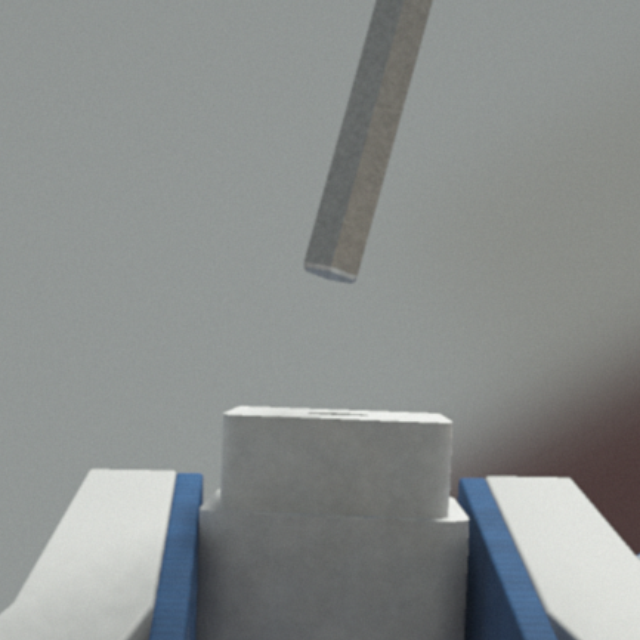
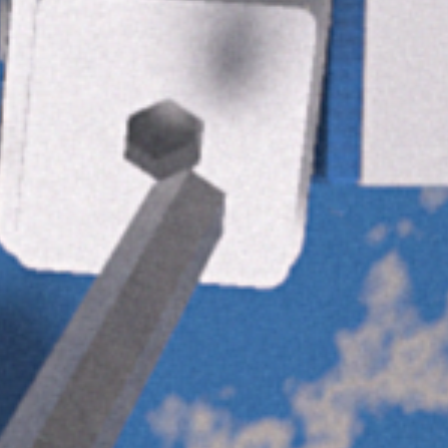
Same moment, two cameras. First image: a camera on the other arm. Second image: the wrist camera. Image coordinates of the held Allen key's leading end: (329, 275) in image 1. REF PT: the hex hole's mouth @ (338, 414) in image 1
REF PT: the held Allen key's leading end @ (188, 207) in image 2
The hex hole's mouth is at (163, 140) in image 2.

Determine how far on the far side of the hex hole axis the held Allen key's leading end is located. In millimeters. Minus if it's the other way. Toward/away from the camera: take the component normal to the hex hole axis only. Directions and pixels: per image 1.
+1.3
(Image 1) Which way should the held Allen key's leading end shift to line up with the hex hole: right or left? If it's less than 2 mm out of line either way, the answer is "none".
none
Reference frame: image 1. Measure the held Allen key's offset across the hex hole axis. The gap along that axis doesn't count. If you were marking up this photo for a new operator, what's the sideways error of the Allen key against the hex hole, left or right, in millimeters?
Left, 1.1 mm
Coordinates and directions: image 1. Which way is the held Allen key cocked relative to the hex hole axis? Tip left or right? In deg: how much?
13 degrees left
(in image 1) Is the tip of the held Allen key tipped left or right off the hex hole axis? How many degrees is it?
13 degrees left
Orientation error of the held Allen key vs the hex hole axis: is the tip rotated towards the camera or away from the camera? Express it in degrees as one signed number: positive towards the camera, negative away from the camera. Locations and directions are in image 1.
+7
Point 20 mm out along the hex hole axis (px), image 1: (347, 160)
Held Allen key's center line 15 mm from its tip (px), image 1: (377, 97)
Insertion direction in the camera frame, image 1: [-0.04, 1.00, 0.05]
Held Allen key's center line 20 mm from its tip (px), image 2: (116, 336)
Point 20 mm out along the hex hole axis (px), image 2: (178, 225)
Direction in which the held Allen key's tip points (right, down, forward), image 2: [0.31, -0.39, 0.87]
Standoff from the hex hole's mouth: 11.0 mm
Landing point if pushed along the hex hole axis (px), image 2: (180, 161)
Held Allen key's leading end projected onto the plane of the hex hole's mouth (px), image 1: (324, 412)
